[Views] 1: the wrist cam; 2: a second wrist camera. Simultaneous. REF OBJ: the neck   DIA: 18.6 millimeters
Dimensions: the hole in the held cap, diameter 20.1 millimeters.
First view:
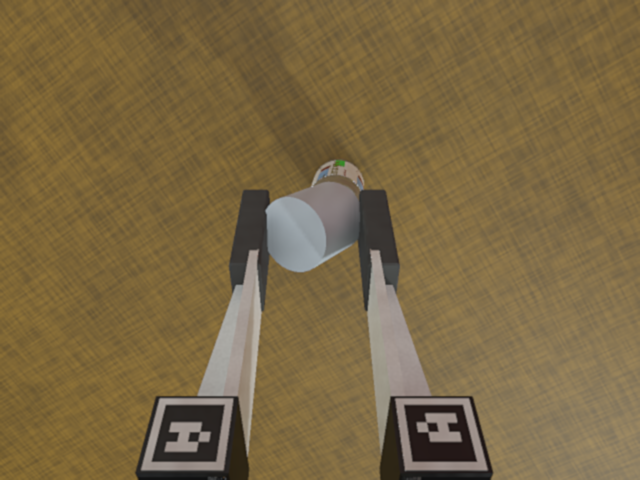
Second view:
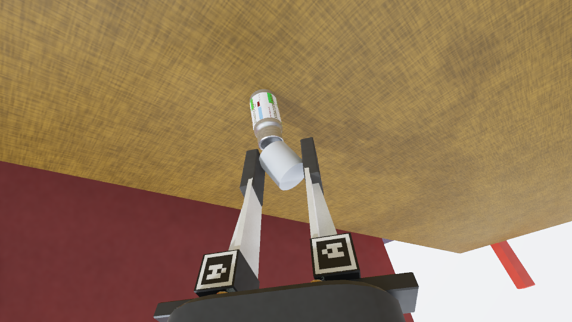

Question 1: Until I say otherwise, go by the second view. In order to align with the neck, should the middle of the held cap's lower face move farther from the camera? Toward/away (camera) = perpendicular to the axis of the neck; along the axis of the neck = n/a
no
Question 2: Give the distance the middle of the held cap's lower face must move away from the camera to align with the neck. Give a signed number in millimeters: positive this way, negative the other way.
-2.0
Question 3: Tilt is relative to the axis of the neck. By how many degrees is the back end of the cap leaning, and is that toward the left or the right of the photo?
27°, toward the right.
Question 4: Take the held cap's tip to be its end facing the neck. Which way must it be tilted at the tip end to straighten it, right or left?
right
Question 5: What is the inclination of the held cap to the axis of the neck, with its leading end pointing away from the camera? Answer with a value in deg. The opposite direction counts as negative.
+4
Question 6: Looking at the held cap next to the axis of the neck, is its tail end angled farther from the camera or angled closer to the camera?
closer
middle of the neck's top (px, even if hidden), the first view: (333, 214)
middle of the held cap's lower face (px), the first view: (333, 215)
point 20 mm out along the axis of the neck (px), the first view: (329, 232)
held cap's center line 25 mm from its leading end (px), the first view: (292, 234)
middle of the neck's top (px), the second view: (271, 144)
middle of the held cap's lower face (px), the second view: (272, 154)
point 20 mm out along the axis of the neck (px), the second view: (275, 167)
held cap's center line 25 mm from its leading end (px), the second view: (293, 176)
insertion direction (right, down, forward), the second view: [-0.17, -0.82, 0.55]
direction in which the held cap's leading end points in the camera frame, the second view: [-0.59, -0.62, 0.52]
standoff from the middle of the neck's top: 7.6 mm
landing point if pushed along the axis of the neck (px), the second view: (271, 146)
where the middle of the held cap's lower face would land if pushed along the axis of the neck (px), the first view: (334, 209)
